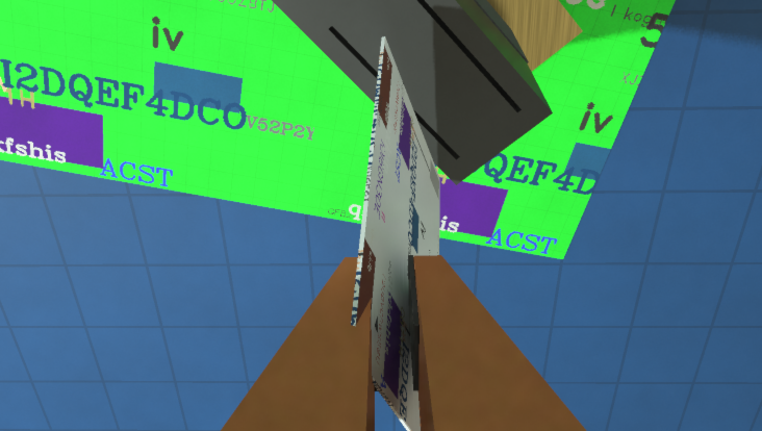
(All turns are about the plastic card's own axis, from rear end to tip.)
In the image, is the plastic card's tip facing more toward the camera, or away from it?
away

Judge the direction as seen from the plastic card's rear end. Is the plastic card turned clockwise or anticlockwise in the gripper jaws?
anticlockwise

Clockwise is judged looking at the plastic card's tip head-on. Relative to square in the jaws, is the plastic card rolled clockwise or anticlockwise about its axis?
clockwise

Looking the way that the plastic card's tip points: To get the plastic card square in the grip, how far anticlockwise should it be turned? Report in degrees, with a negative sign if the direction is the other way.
-17

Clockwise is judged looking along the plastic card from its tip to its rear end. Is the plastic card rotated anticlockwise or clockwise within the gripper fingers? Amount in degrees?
clockwise, 17 degrees
